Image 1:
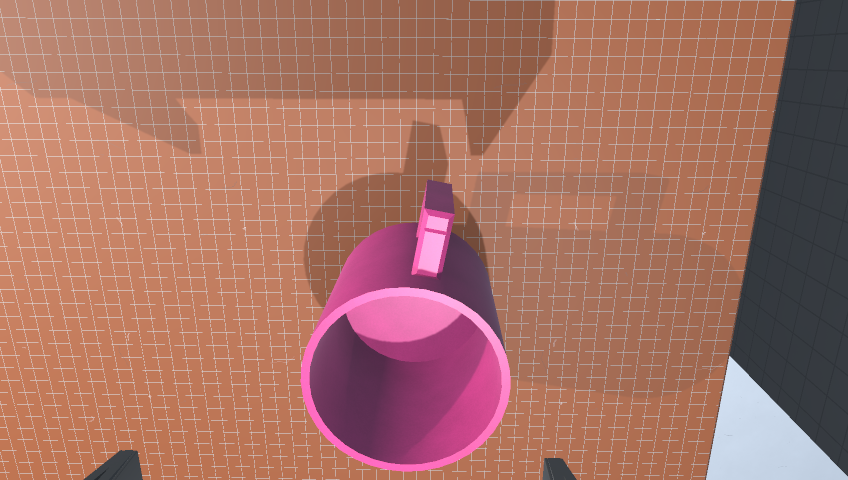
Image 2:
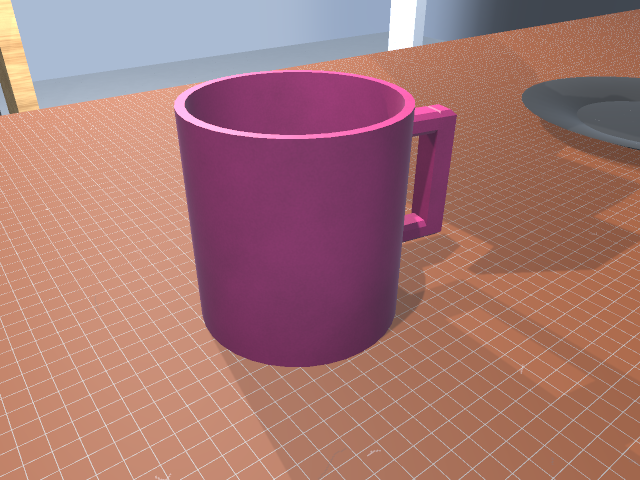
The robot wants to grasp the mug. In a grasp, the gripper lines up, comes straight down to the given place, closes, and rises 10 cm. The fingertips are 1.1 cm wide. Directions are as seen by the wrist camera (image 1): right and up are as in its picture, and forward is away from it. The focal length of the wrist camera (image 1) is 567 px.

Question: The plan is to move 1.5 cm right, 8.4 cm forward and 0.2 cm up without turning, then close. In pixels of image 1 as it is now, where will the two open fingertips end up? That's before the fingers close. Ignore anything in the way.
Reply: [284, 378] and [535, 382]

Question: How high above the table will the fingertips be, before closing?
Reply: 9.3 cm

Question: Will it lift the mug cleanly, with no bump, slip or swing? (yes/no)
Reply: no

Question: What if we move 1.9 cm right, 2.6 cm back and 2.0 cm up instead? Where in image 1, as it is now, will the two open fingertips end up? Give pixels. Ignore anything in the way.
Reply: [169, 422] and [663, 430]
